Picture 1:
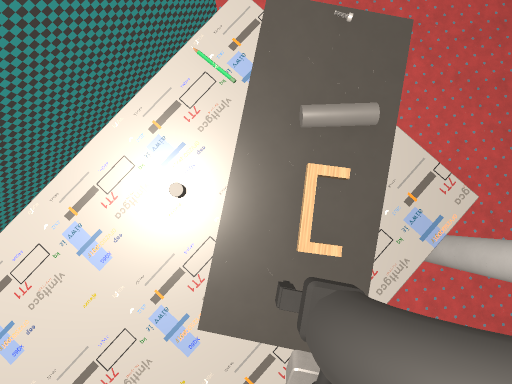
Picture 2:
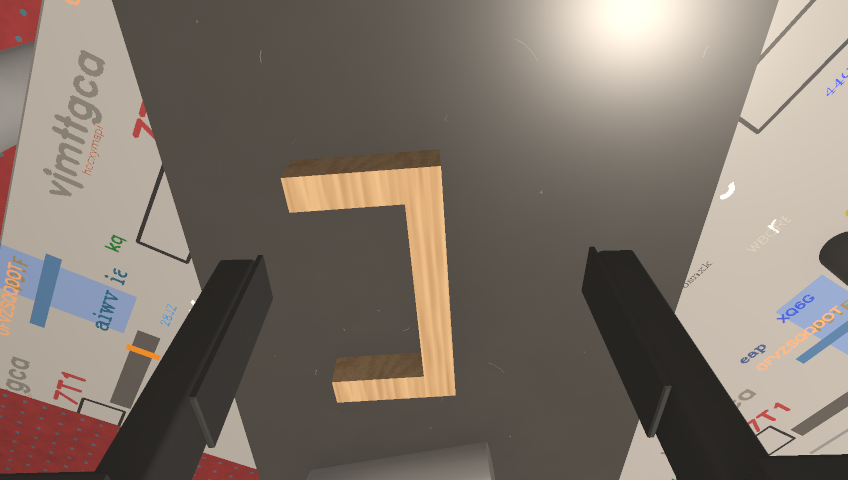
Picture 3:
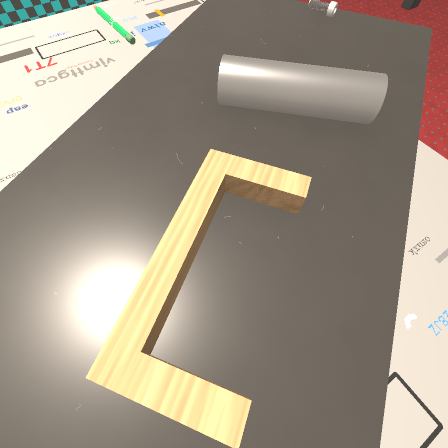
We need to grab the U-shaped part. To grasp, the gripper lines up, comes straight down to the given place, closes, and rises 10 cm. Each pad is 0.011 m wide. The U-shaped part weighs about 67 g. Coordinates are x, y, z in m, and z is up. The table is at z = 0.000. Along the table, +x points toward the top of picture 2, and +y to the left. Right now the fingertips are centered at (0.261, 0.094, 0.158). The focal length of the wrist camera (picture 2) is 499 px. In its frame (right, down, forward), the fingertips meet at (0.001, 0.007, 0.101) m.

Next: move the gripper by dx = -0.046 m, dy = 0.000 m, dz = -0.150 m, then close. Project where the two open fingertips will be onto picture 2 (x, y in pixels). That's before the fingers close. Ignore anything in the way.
(358, 175) and (485, 172)

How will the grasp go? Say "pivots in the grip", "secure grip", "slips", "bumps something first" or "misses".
bumps something first
